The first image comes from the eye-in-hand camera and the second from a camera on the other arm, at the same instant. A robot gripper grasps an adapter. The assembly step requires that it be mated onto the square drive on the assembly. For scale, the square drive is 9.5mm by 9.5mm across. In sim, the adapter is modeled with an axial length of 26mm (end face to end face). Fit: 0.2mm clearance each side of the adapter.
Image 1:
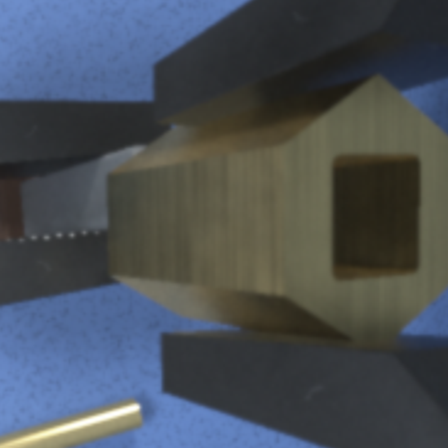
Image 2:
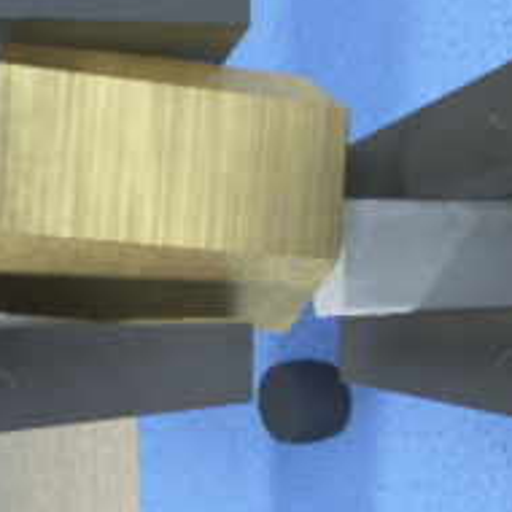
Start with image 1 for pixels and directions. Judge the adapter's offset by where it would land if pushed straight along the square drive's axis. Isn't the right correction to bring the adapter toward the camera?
No
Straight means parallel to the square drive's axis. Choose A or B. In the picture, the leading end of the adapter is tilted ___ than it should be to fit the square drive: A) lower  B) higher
B
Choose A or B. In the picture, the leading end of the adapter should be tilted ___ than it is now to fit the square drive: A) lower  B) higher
A
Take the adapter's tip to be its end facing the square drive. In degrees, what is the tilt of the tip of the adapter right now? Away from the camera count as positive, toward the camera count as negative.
+8°
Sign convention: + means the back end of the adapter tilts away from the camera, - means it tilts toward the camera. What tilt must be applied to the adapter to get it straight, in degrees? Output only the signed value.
+8
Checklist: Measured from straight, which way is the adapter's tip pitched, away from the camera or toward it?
The tip is pitched 8° away from the camera.
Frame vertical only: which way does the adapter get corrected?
Toward the top
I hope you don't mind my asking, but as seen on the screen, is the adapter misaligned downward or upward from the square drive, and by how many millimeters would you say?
Downward, 5 mm
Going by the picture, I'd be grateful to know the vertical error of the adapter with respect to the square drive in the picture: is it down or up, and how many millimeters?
Down, 5 mm
